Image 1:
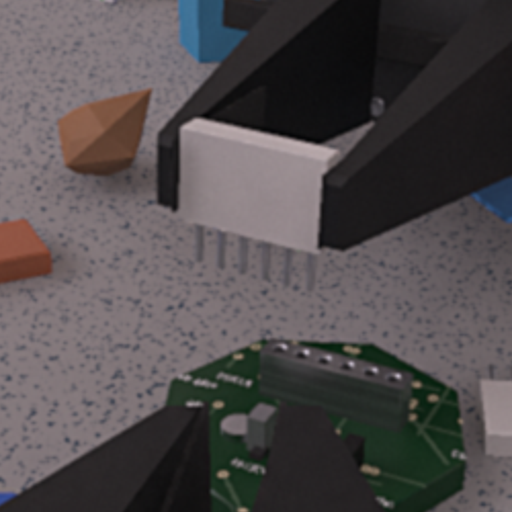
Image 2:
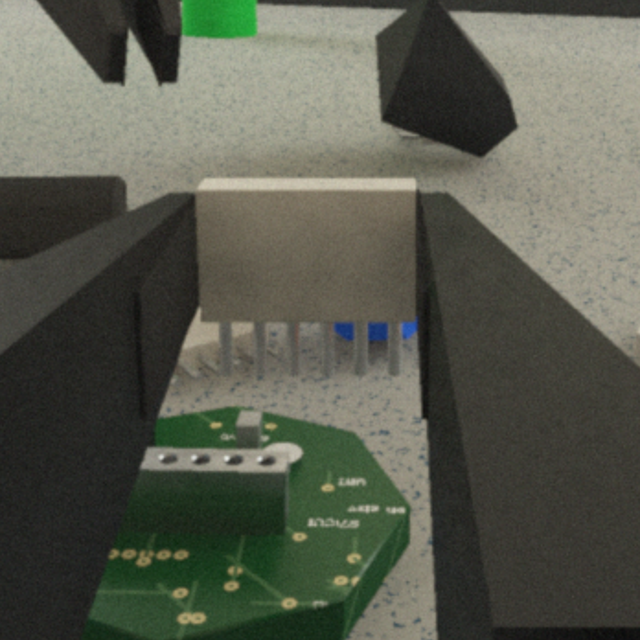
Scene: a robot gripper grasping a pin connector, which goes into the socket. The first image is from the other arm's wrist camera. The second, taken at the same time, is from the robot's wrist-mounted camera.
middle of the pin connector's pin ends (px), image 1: [253, 275]
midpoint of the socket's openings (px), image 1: [335, 362]
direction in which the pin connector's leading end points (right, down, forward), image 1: [-0.08, 0.89, 0.45]
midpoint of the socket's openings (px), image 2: [184, 459]
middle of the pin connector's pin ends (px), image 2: [310, 373]
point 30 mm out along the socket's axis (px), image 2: [182, 273]
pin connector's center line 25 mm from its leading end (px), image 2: [308, 215]
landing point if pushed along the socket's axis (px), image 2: [309, 465]
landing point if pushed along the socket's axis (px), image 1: [252, 338]

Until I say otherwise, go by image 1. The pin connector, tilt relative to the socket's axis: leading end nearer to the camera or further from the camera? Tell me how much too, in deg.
nearer, 1.4°

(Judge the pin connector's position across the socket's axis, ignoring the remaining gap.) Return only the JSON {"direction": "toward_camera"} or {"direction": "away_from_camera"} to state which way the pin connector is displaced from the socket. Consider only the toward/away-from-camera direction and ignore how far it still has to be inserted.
{"direction": "away_from_camera"}

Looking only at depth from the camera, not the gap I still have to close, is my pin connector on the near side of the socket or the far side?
It's on the far side.

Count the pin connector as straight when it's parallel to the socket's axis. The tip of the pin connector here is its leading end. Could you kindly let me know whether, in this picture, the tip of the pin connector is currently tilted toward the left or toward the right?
The tip is tilted toward the left.

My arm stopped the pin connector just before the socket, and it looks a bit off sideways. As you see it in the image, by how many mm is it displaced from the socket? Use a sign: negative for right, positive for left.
+17.2 mm

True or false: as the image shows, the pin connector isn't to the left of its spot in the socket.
False

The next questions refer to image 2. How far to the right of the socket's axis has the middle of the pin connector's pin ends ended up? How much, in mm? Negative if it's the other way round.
19.1

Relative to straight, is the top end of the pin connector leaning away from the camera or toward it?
It leans 1.9 degrees toward the camera.

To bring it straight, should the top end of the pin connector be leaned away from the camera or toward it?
Lean it 1.9 degrees away from the camera.

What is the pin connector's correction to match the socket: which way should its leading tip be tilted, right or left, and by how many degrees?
Left, 1.6 degrees

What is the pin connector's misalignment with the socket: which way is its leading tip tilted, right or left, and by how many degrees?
Right, 1.6 degrees
